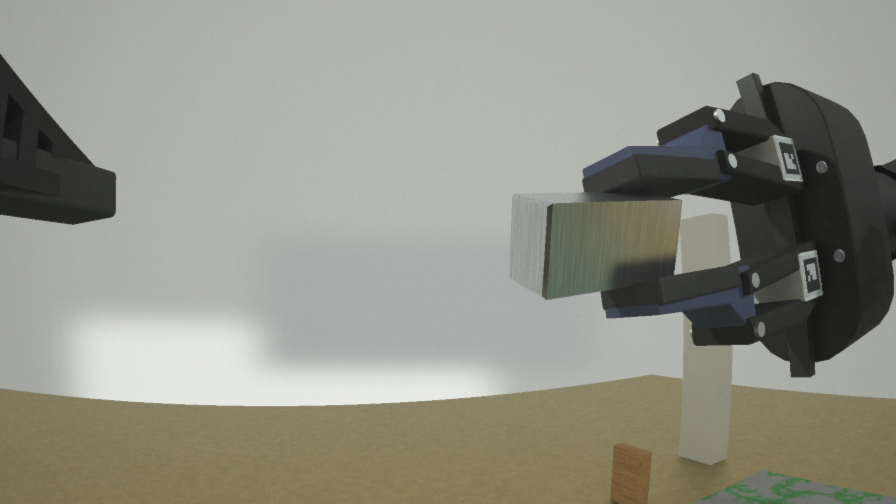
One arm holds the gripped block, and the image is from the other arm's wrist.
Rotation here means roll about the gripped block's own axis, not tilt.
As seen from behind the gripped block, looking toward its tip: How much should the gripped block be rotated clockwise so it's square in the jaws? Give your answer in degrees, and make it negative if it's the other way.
22
